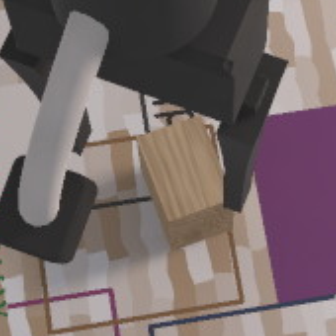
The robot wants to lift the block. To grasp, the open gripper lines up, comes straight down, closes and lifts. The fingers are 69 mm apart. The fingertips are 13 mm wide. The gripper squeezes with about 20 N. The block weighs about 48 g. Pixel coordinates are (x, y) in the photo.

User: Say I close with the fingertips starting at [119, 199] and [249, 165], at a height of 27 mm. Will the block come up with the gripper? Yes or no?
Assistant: Yes
